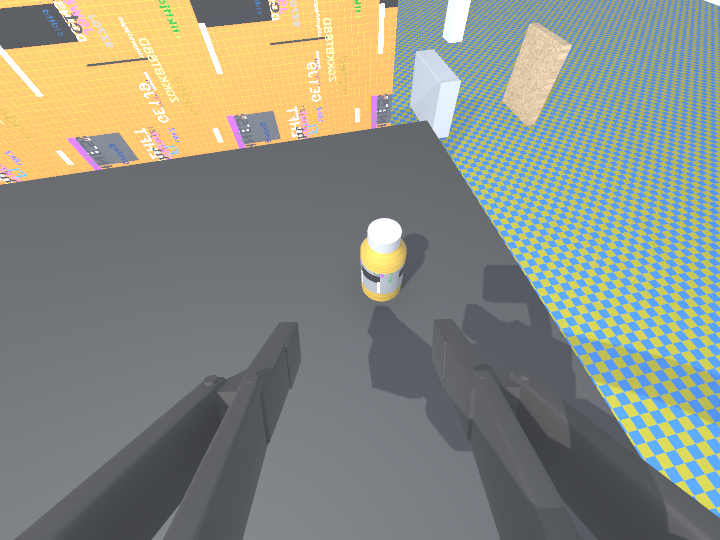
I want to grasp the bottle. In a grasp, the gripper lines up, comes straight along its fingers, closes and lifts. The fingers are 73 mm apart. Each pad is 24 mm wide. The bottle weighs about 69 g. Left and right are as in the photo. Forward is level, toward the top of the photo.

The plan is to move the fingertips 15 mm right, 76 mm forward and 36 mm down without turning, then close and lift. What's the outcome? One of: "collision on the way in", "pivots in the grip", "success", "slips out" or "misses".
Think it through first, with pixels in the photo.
Open fingertips: (337, 265) and (430, 263)
Their height above the table: 78 mm
Way in: clear.
Between the pads: nothing. They close 9 mm short of it.
Answer: misses

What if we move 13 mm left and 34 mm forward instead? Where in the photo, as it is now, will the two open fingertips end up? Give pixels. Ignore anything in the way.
(284, 288) and (403, 285)

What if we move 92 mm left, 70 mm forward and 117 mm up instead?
(8, 43) and (207, 37)
